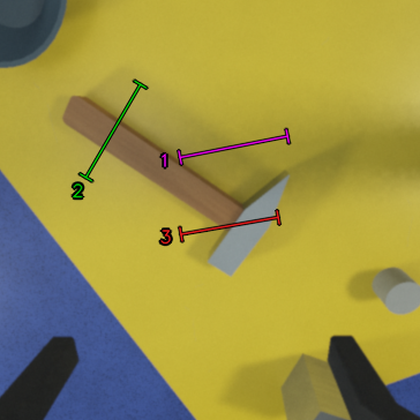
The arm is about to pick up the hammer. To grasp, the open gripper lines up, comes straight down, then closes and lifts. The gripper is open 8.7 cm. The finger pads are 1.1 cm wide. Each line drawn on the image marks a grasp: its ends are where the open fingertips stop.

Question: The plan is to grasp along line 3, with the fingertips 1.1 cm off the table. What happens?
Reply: It's held firmly, and lifts cleanly.
